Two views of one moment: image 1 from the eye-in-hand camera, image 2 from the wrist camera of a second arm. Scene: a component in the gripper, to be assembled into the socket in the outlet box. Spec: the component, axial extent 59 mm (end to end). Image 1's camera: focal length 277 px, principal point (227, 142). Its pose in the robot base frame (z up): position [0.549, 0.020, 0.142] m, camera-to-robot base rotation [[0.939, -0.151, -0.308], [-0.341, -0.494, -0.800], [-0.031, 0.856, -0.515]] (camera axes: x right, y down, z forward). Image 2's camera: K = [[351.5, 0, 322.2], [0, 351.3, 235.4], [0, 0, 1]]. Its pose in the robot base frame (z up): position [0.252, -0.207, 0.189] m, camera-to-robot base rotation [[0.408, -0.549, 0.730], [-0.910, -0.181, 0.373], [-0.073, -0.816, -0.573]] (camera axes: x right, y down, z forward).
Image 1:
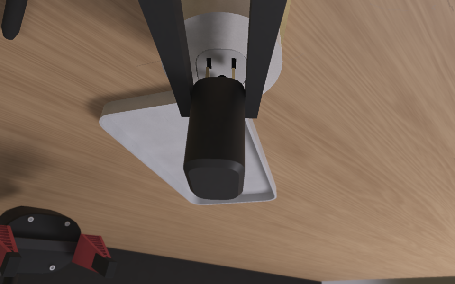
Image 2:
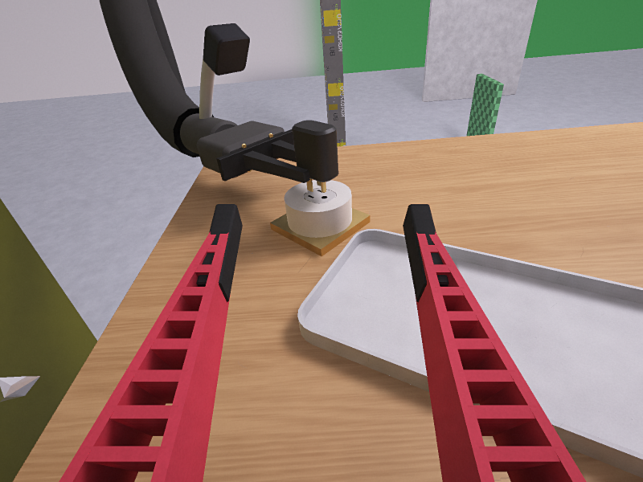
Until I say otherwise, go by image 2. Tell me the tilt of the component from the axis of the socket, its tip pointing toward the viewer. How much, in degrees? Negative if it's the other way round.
0
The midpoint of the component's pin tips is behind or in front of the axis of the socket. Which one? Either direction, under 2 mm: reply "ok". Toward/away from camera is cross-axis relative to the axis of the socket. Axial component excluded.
ok
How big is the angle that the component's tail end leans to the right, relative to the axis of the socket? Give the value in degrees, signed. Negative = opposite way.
0
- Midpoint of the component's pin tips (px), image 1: (221, 78)
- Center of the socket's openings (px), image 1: (221, 70)
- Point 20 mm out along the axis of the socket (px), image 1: (219, 100)
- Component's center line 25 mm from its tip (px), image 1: (218, 118)
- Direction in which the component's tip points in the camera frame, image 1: [0.03, -0.86, 0.52]
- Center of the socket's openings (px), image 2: (319, 195)
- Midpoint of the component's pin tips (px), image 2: (319, 189)
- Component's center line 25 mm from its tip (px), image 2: (316, 164)
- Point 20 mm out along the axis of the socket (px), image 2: (317, 175)
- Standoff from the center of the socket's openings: 5.7 mm
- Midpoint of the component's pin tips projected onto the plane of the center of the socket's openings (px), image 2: (319, 195)
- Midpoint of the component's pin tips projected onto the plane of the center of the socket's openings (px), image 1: (221, 70)
